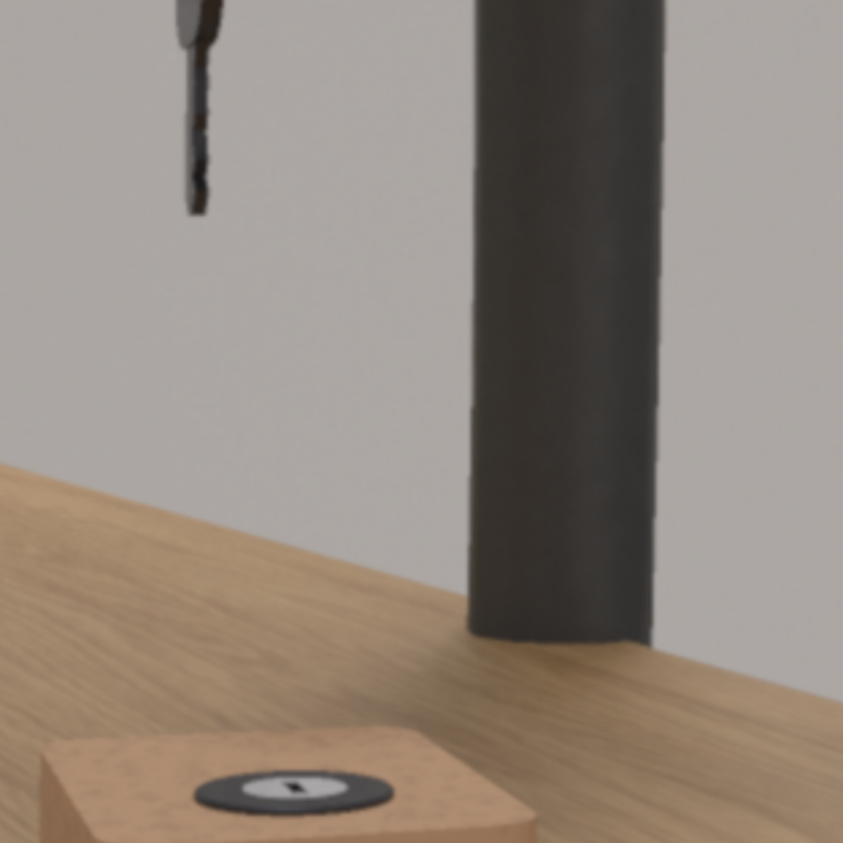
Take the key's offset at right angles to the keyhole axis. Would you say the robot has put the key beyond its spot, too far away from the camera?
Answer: No

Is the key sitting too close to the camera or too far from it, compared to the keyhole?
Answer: Too close

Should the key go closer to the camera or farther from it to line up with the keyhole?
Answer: Farther

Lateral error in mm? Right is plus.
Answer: -15 mm

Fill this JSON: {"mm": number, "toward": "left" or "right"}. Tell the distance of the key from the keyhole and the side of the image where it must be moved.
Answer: {"mm": 15, "toward": "right"}

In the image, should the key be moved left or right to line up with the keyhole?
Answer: Right
